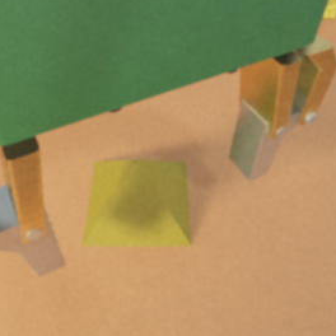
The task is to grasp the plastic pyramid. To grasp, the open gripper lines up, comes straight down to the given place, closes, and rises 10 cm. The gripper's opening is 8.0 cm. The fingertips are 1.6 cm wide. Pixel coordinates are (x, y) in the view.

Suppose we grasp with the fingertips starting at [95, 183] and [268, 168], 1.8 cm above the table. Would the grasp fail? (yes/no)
yes
